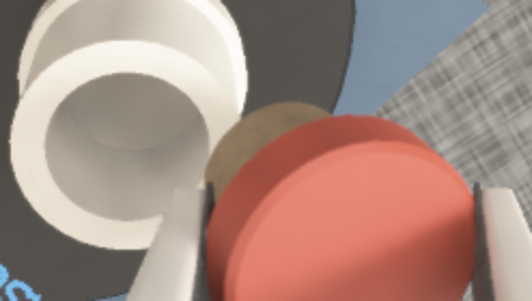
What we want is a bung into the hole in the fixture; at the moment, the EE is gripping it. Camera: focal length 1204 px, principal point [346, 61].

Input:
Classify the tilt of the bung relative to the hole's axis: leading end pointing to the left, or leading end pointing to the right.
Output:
Left

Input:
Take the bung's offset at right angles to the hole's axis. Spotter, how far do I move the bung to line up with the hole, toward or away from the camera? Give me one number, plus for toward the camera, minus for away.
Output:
-1.3 mm

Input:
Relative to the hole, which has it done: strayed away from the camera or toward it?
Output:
toward

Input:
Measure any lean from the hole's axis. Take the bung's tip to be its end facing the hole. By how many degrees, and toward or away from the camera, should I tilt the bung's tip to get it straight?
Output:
2 degrees, away from the camera.

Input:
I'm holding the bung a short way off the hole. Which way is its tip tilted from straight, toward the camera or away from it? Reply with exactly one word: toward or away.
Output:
toward

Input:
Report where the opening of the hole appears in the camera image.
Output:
[128, 148]

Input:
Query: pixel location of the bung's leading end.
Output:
[279, 176]

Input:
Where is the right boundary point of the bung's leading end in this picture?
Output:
[353, 161]

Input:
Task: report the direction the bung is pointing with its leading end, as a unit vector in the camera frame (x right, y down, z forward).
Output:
[-0.40, -0.35, 0.85]

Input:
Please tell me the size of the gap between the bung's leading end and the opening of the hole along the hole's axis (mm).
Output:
15.1

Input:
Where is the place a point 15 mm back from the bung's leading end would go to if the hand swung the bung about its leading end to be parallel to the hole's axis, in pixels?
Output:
[289, 227]

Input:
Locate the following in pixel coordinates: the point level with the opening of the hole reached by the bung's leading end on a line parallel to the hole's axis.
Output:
[271, 132]

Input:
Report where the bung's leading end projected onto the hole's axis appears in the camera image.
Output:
[124, 193]
